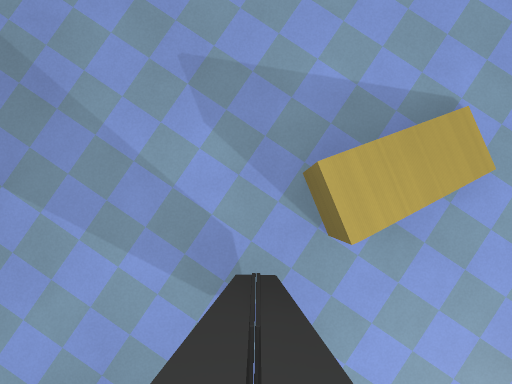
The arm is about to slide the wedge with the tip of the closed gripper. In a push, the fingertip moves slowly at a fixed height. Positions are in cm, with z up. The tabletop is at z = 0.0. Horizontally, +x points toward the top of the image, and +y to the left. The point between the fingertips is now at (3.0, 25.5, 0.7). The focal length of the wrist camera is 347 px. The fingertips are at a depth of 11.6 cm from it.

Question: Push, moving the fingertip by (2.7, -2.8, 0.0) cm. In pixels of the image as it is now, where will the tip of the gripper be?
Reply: (339, 217)

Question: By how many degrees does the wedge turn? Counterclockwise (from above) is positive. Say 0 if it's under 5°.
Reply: 0

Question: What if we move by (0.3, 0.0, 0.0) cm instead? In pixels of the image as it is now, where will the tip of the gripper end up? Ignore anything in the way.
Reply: (255, 286)
